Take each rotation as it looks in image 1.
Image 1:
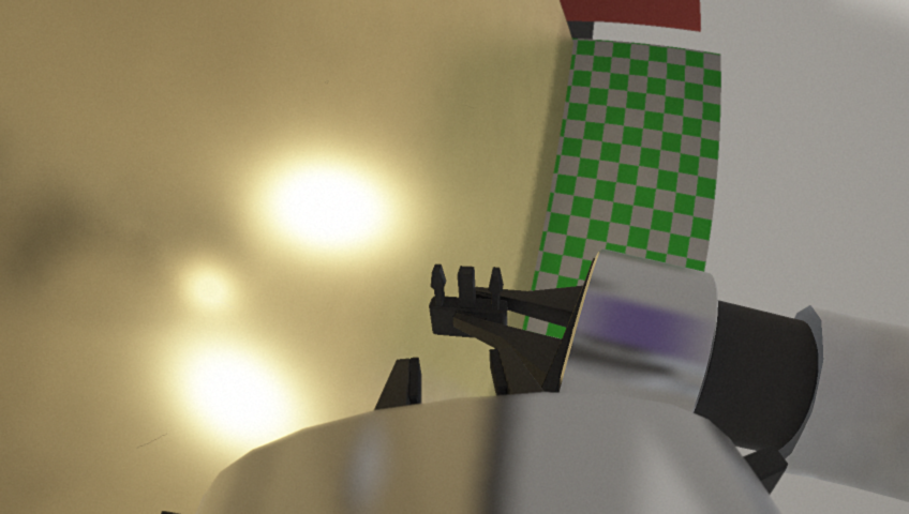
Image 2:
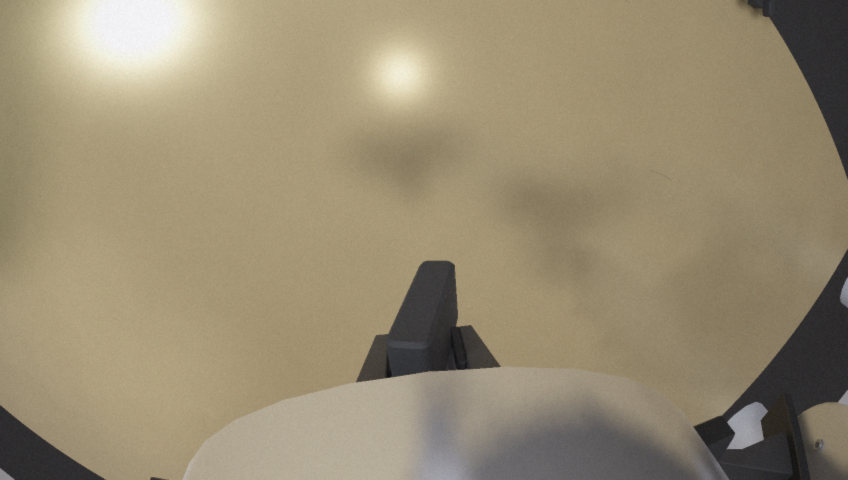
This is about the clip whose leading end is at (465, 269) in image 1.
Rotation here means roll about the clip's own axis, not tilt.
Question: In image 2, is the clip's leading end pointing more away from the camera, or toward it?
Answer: away
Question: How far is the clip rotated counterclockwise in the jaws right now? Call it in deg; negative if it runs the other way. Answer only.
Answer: 15.8
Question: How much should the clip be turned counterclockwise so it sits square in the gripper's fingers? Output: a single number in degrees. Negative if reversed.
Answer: -15.8
